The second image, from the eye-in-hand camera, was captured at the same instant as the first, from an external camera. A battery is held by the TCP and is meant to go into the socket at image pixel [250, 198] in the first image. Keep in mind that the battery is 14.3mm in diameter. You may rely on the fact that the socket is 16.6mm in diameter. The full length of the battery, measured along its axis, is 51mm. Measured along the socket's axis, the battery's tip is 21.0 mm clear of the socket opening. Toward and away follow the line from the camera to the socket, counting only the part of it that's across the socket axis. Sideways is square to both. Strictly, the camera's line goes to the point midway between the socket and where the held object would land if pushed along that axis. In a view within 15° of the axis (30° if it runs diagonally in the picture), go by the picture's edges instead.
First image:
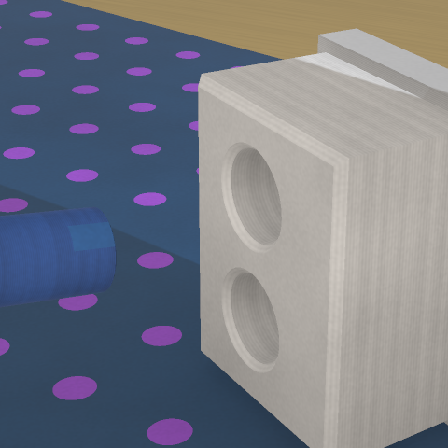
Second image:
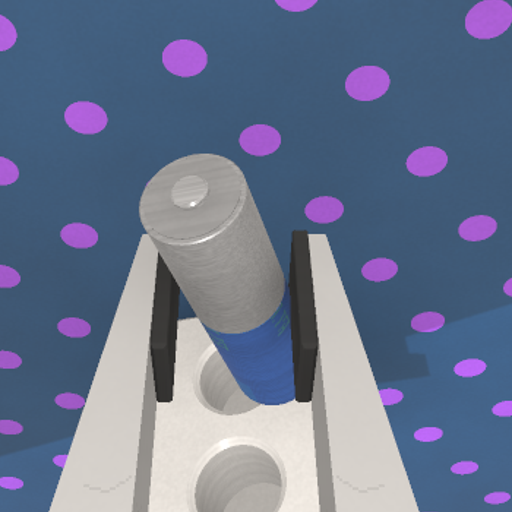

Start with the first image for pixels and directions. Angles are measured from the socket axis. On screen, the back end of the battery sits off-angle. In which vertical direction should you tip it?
Down
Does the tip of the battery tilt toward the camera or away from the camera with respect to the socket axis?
Away
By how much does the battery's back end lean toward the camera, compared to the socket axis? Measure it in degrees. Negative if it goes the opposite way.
3
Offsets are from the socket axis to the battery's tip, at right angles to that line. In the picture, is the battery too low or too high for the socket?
It's too low in the picture.
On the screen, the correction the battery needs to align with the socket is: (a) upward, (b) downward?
(a) upward
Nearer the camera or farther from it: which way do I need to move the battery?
Nearer the camera.
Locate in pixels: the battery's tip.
[99, 249]
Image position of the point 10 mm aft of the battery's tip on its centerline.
[40, 256]
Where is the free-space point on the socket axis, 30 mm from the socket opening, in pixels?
[78, 241]
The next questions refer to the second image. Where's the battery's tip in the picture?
[275, 365]
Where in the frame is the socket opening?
[236, 485]
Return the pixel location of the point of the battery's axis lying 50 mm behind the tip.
[191, 195]
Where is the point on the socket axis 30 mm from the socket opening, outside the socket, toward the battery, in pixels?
[184, 399]
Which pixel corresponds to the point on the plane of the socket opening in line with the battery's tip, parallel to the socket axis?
[302, 426]
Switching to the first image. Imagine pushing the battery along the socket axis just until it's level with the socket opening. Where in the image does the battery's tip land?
[211, 220]
